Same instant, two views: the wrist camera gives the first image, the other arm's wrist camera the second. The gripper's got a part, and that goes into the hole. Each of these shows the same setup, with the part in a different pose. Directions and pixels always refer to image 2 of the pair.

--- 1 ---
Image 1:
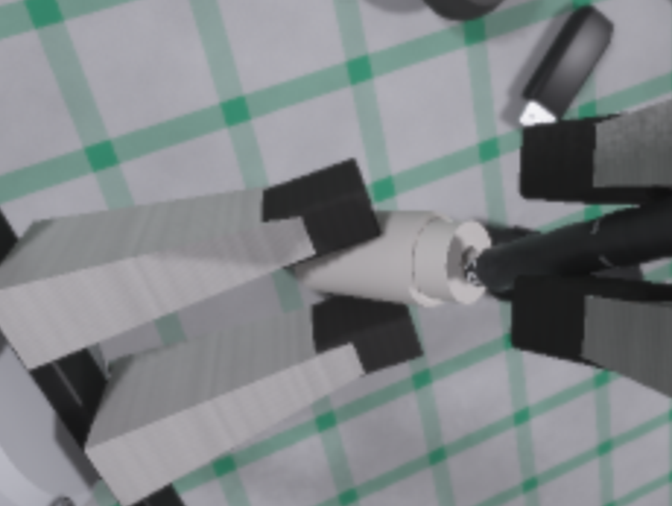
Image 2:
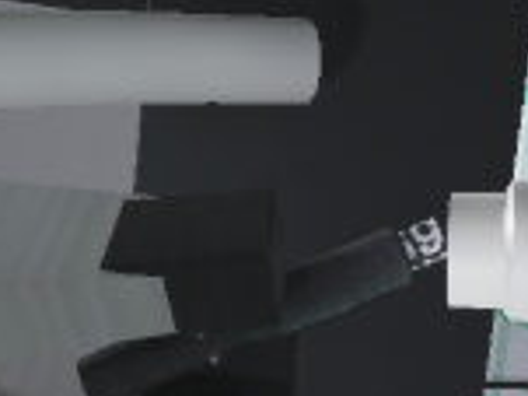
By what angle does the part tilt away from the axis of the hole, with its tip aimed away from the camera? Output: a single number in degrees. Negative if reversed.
+13
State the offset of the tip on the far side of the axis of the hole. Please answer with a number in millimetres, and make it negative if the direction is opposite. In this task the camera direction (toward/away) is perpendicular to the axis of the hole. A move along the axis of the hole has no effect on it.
-1
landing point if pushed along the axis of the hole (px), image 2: (451, 237)
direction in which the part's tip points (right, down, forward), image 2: [0.92, -0.38, 0.01]

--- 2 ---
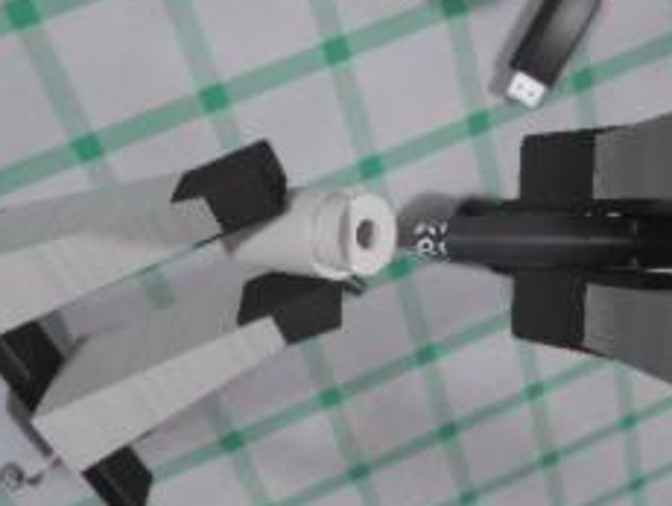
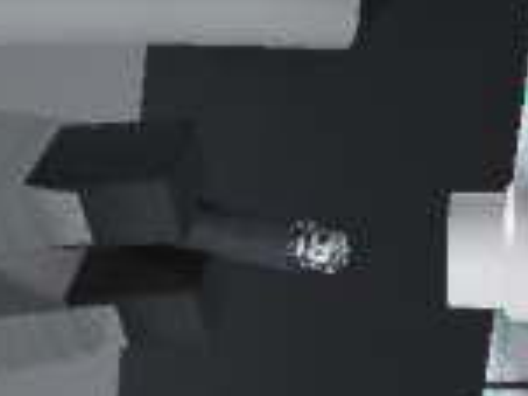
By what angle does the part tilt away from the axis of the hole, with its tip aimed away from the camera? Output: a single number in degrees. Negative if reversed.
-16
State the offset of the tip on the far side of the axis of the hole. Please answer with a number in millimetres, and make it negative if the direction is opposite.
-1
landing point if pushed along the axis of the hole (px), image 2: (450, 256)
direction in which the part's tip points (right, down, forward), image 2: [0.87, 0.18, -0.46]

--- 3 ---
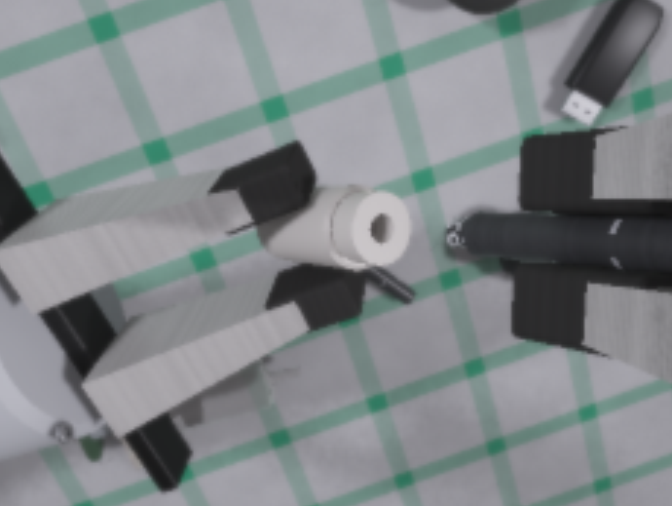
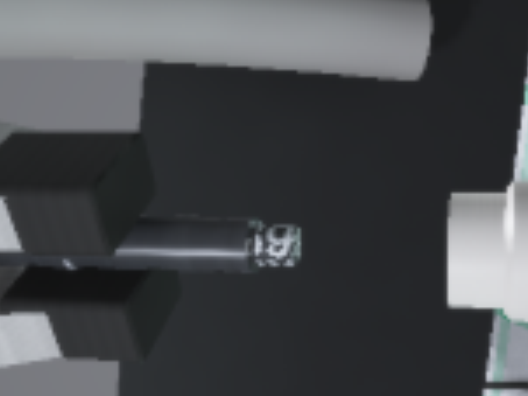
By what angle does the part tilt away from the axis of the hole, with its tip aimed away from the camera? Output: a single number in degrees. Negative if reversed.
0
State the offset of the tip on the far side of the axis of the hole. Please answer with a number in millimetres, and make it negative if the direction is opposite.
0
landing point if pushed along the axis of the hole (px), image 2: (451, 249)
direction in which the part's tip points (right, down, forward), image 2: [0.98, 0.02, -0.21]

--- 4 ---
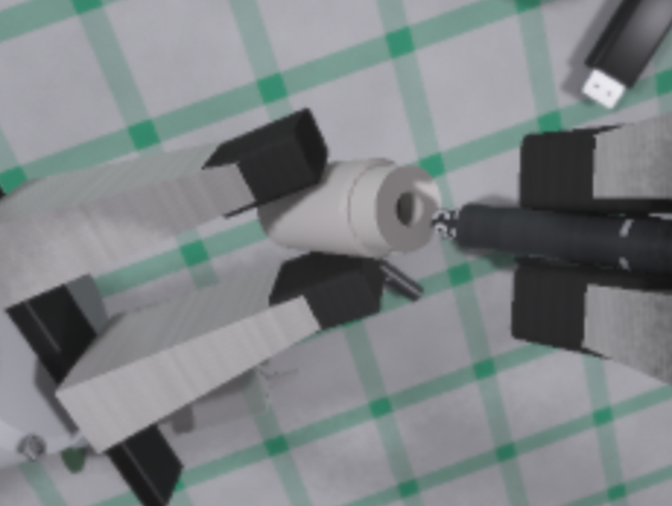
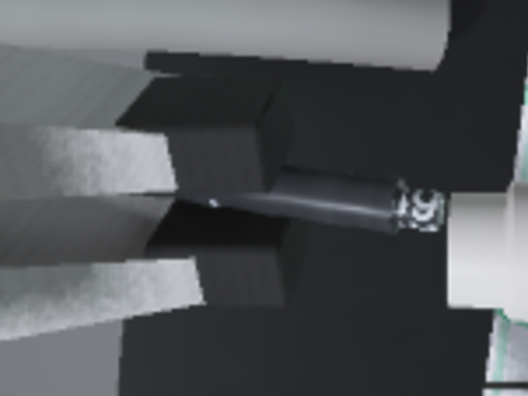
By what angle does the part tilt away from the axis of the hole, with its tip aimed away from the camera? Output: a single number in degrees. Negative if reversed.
-6
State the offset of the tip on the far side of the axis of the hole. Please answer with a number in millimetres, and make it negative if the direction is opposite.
+3
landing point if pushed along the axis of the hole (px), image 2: (453, 212)
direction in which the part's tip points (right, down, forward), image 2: [0.94, 0.16, -0.30]
